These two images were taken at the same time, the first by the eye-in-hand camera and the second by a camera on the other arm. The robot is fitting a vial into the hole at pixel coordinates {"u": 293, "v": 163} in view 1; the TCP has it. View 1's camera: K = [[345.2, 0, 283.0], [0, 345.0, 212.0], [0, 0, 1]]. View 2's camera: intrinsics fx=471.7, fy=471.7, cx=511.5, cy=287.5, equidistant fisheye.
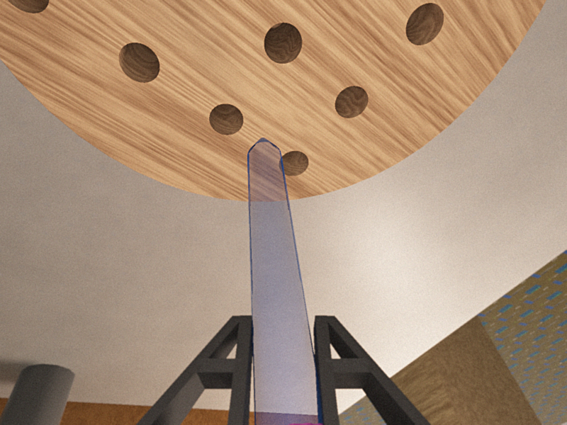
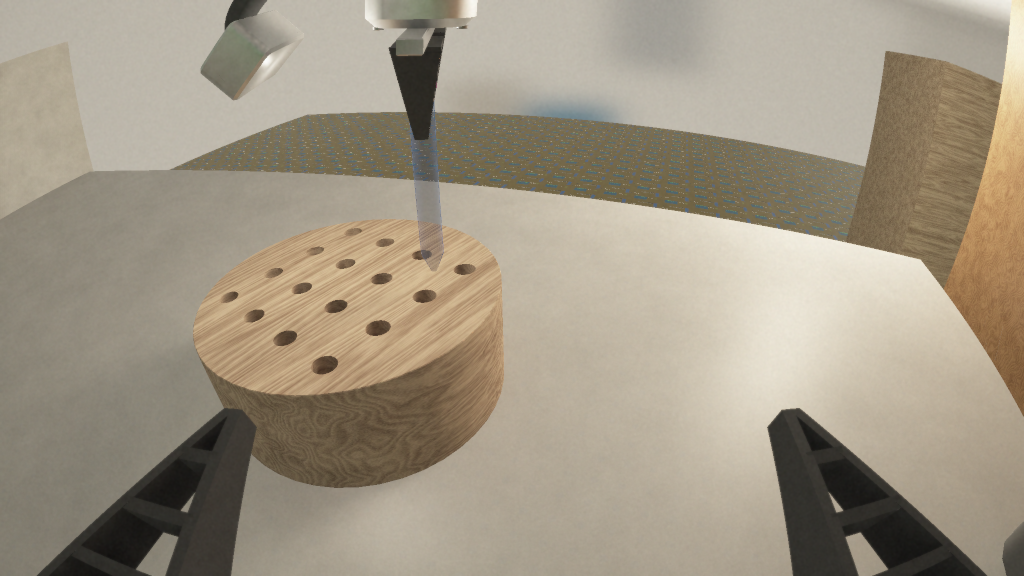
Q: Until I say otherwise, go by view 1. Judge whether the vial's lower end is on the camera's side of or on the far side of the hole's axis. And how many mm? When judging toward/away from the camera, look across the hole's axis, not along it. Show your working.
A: View 1: tip at (262, 140), hole at (293, 163)
View 2: tip at (434, 270), hole at (464, 269)
Let g be the gap along the axis, d the offset away from view 1's camera, and s the offset to the right in view 1
s ≈ -10.5 mm
In view 1 it looks -11.0 mm out along the axis: 0.56 g + 0.82 d + 0.05 s = -11.0
In view 2 it looks 0.7 mm out along the axis: 0.87 g + 0.06 d + 0.48 s = 0.7
Solving: g = 7.8 mm, d = -18.1 mm
Answer: Camera's side, 18.1 mm
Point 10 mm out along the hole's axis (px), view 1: (297, 177)
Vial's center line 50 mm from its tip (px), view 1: (272, 237)
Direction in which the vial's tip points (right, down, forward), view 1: [-0.09, -0.67, 0.74]
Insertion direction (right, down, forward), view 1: [-0.11, -0.66, 0.74]
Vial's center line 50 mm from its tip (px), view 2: (426, 182)
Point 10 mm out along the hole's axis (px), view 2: (463, 253)
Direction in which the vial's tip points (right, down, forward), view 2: [0.00, 0.84, 0.54]
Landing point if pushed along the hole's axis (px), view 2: (435, 282)
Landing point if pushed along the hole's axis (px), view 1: (261, 130)

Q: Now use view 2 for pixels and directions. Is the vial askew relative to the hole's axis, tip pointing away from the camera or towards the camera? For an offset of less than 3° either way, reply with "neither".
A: neither
